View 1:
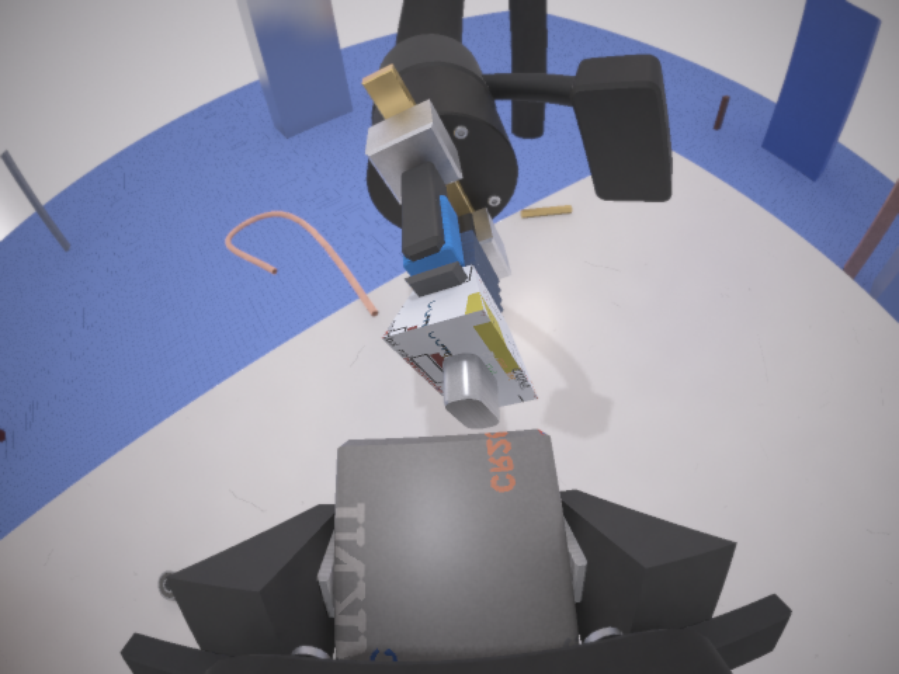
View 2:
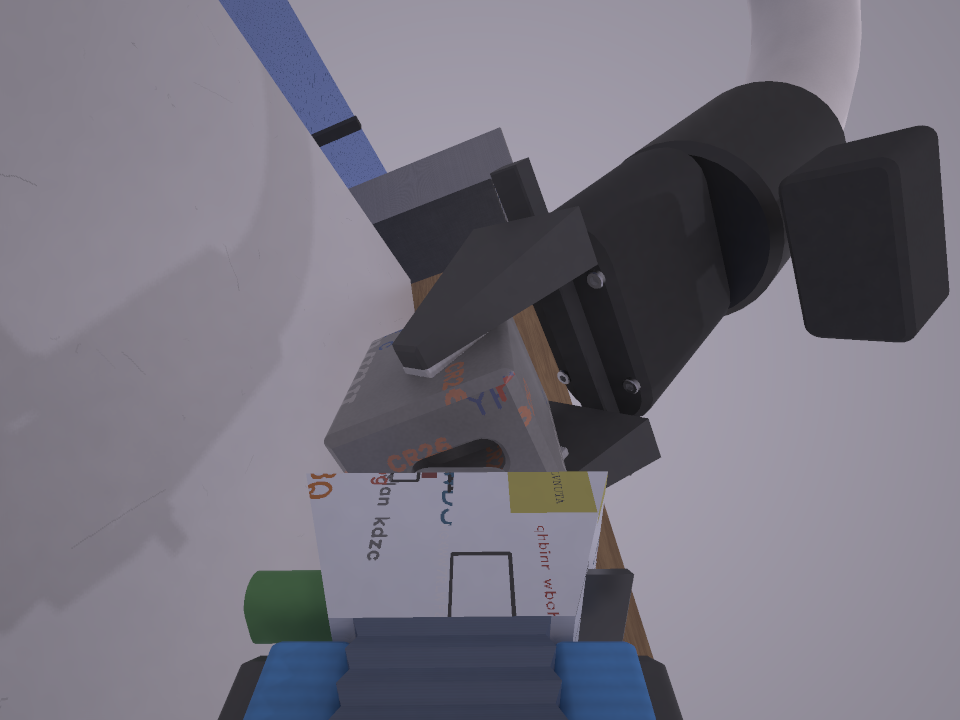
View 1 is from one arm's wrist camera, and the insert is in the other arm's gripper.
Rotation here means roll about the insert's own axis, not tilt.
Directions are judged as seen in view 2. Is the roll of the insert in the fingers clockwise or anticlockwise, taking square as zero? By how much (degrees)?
0.0 deg

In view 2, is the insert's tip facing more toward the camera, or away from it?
Away

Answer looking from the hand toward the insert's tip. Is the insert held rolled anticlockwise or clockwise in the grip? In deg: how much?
0.0 deg
